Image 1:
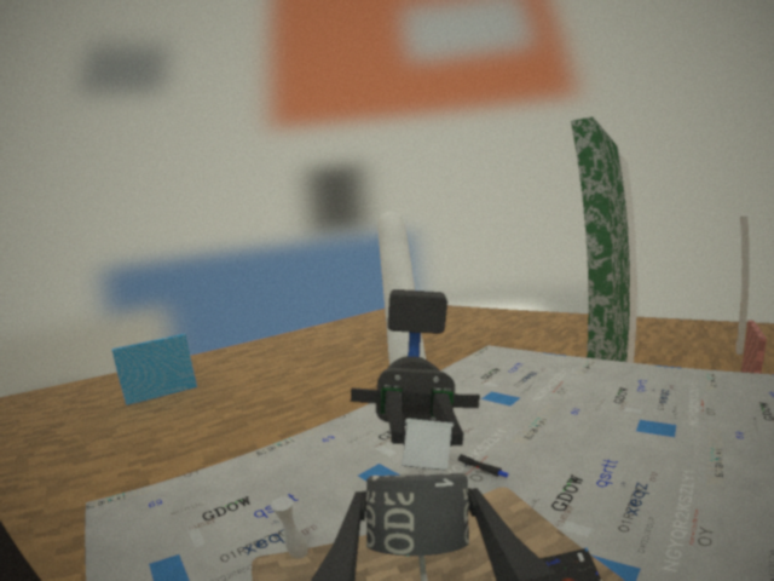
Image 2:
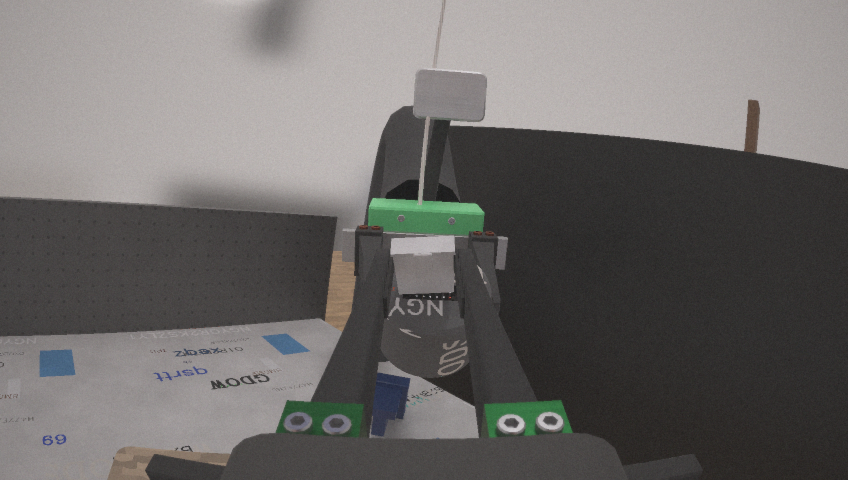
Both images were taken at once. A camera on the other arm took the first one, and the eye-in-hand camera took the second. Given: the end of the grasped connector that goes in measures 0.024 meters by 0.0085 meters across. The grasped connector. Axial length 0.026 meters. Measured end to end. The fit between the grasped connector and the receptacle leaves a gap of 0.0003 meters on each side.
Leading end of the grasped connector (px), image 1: (424, 468)
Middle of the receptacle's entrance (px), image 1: (420, 475)
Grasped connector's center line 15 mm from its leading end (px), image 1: (427, 441)
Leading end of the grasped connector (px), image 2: (426, 286)
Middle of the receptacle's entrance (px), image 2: (430, 291)
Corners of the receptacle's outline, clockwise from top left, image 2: (403, 282), (457, 285), (458, 301), (402, 298)
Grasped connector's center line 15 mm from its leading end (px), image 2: (424, 263)
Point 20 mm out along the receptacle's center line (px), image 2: (434, 261)
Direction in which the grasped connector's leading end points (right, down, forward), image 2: [0.06, 0.71, 0.70]
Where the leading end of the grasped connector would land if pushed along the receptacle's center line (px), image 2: (425, 291)
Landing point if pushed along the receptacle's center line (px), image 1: (424, 475)
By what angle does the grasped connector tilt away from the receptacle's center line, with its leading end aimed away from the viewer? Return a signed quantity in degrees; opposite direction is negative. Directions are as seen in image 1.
-2
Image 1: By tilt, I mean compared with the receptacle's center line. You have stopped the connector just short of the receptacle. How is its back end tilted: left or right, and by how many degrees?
Right, 8°
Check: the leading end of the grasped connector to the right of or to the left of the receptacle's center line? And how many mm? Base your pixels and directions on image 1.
2.1 mm right
